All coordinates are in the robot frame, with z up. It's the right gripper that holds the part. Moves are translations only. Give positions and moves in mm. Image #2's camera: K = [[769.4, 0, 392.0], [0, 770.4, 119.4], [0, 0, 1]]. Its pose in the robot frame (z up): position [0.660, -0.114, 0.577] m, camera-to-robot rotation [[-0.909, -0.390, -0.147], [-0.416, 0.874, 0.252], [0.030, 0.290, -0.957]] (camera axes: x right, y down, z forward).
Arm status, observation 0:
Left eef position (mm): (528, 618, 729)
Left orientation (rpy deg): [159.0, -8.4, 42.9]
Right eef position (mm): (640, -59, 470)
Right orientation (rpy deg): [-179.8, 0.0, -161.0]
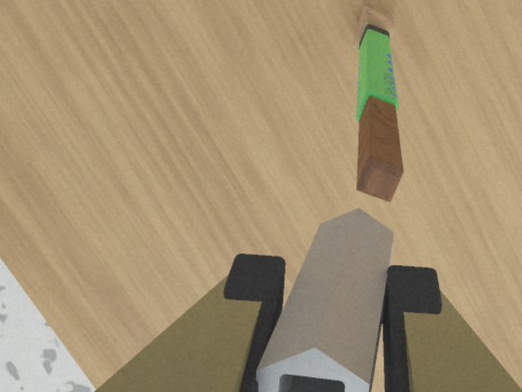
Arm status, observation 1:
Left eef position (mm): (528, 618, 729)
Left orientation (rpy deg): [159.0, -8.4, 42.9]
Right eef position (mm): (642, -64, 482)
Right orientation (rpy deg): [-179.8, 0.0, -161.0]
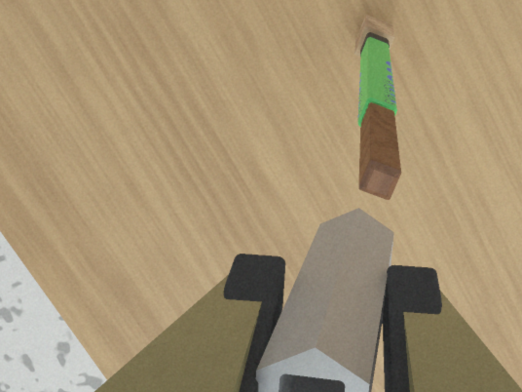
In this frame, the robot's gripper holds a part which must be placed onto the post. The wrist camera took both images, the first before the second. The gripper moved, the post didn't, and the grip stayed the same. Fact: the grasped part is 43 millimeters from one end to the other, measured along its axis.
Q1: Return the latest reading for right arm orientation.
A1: [-179.8, 0.0, -161.0]
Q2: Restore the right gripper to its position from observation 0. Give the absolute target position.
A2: (640, -59, 470)
